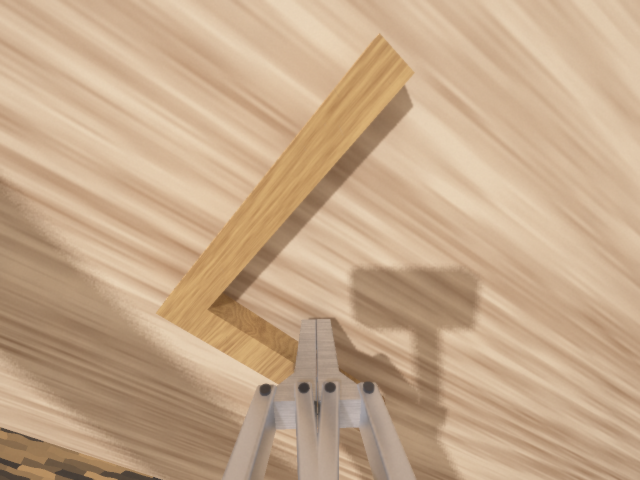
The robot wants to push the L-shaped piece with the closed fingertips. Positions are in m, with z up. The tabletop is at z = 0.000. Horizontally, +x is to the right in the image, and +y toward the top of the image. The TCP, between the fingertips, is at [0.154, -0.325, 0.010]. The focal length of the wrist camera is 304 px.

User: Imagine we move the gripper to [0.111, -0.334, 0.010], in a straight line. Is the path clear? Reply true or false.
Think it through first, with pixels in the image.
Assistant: Path of the gripper's tip: [316, 331] to [237, 345]
Height above the table: 0.010 m to 0.010 m
After 0.010 m, a finger hits the L-shaped piece at [282, 356].
Answer: false

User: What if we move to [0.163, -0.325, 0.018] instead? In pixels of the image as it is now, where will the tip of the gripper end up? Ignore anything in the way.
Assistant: [333, 340]

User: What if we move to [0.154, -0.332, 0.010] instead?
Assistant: [316, 341]
